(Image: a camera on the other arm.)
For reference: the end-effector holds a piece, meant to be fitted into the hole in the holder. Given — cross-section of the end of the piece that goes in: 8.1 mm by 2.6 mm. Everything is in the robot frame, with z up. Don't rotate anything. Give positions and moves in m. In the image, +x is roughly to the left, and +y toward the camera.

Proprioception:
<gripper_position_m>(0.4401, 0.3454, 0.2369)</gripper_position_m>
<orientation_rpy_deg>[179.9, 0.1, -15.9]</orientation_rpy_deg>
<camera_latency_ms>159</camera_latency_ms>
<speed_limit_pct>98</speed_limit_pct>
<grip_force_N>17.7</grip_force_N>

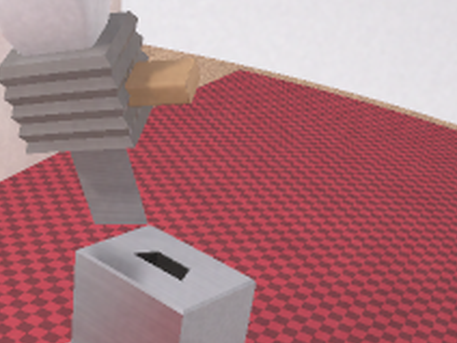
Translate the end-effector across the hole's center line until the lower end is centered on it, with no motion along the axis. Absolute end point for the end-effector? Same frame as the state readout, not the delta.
(0.4338, 0.3520, 0.2369)
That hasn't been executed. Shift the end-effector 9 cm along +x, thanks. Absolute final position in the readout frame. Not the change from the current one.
(0.5301, 0.3454, 0.2369)
